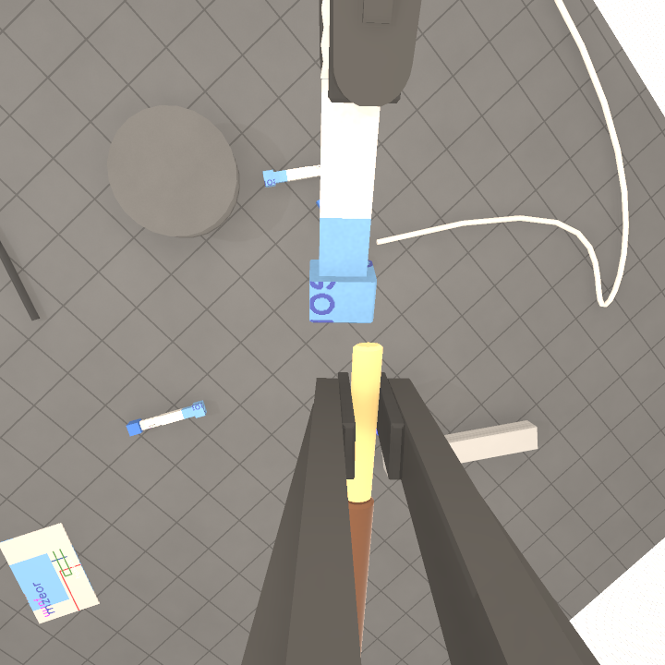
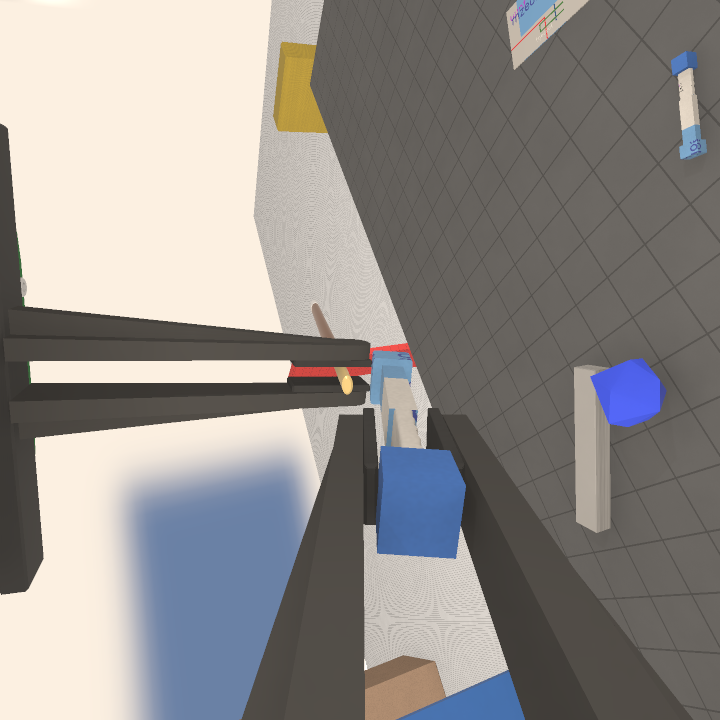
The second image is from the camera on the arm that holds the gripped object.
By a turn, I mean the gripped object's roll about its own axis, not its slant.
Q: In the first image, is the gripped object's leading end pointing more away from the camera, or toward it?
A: away
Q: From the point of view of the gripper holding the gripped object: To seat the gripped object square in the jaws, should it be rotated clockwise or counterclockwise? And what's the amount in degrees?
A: counterclockwise, 4.0 degrees
